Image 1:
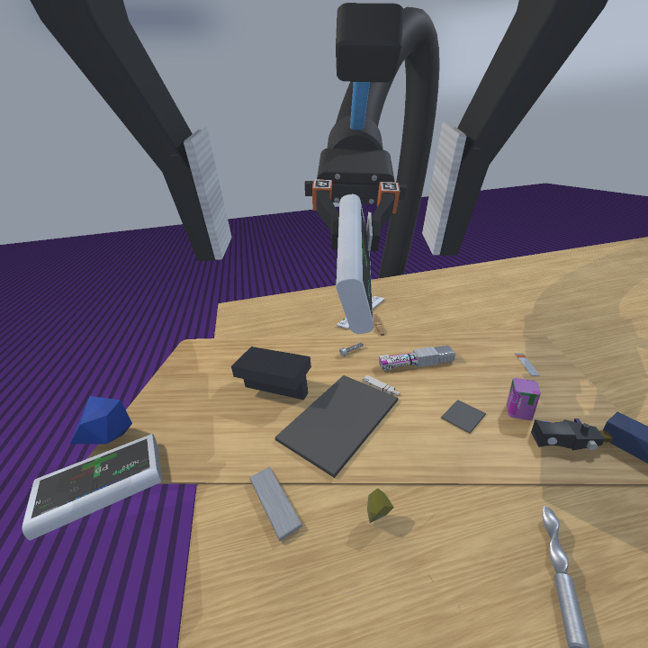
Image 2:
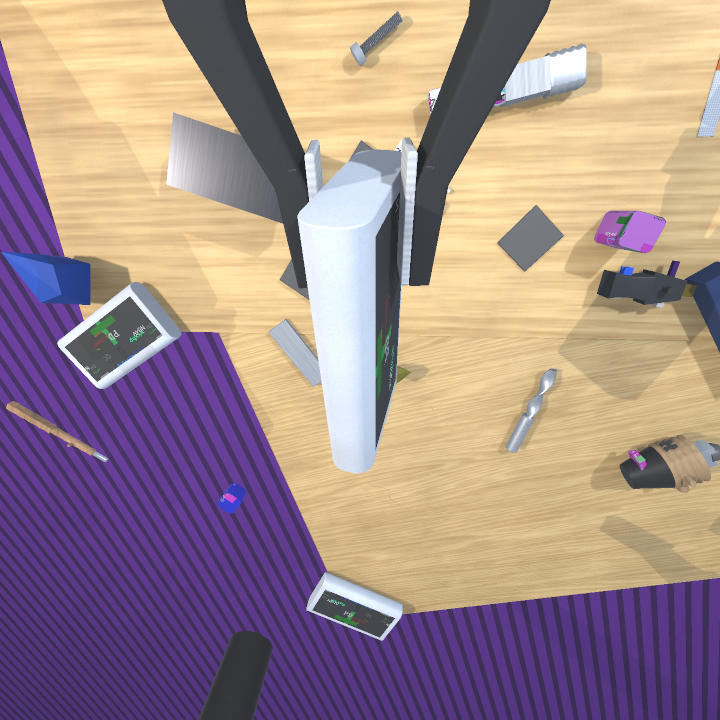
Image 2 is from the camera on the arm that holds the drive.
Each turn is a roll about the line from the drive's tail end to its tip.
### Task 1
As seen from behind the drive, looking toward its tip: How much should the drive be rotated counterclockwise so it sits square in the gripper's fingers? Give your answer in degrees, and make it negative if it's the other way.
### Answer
16
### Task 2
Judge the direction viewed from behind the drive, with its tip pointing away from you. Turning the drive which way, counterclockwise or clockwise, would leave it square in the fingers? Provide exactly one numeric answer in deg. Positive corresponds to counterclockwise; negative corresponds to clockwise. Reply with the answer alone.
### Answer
16
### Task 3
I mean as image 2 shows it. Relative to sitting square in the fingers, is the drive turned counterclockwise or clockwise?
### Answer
clockwise
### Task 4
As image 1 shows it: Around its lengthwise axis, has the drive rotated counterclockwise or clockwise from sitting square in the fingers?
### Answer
counterclockwise
